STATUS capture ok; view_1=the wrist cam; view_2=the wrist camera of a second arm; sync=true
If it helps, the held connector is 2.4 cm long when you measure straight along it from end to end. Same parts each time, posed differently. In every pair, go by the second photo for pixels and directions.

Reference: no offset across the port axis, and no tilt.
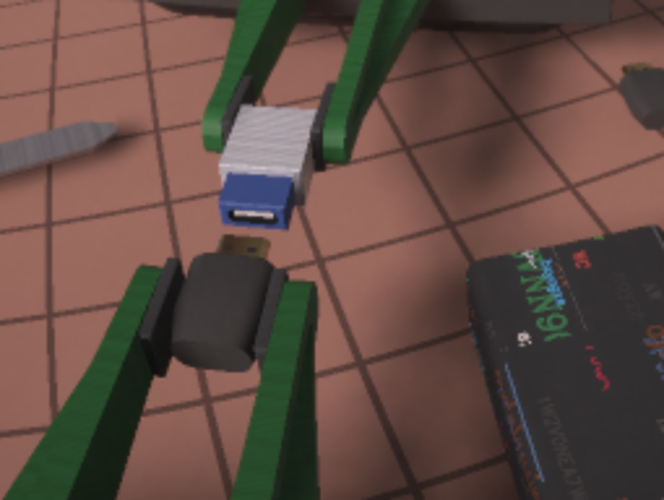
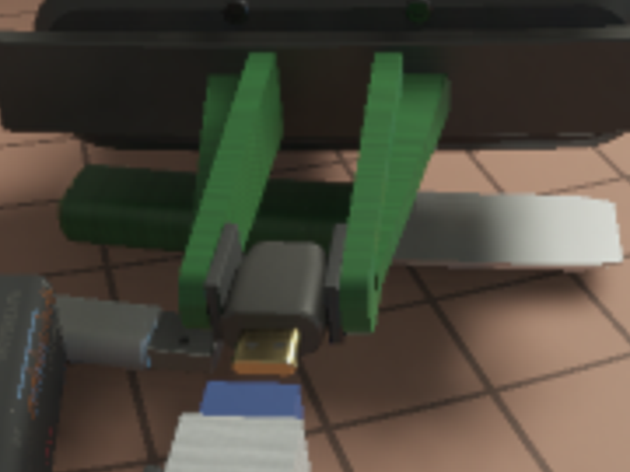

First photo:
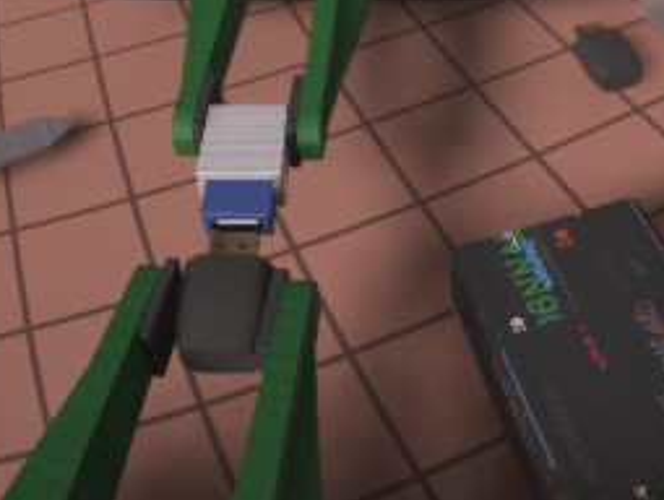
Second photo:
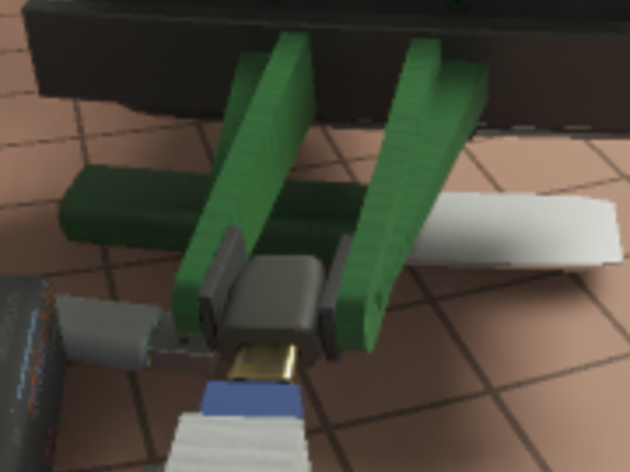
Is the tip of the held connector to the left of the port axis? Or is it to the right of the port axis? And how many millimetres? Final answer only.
Right, 0.1 mm
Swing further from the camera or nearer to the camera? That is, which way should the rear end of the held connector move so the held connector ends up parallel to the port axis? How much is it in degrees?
0 degrees
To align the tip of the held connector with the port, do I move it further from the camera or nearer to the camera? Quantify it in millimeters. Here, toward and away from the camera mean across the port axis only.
Further, 0.1 mm

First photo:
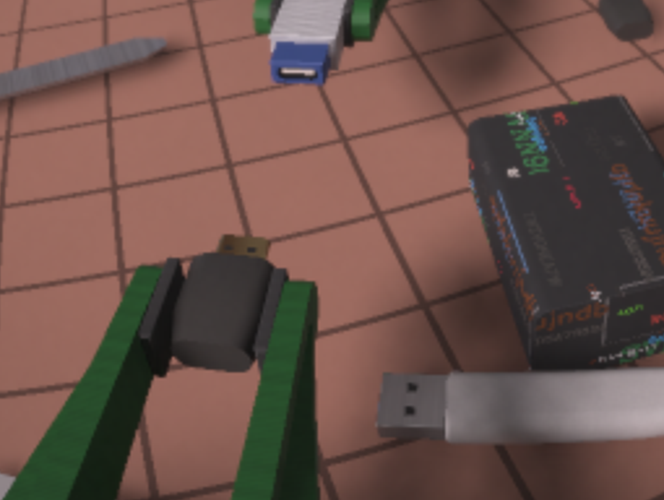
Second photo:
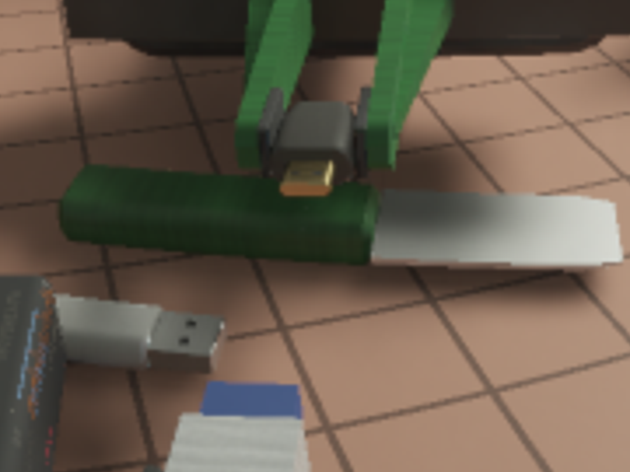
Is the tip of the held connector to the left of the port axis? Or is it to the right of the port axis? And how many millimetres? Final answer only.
0.0 mm
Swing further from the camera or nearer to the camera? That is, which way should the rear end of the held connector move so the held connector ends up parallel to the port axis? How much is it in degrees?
0 degrees
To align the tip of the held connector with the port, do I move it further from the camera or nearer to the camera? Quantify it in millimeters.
0.0 mm
